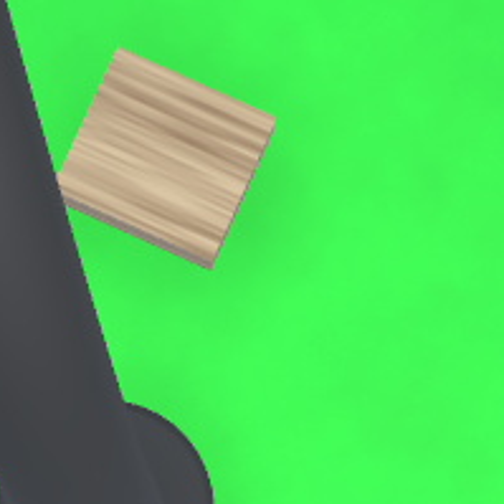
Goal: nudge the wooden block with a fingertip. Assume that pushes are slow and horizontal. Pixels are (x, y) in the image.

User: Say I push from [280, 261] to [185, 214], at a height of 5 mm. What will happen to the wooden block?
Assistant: It slides, and turns clockwise by about 25° (seen from above).
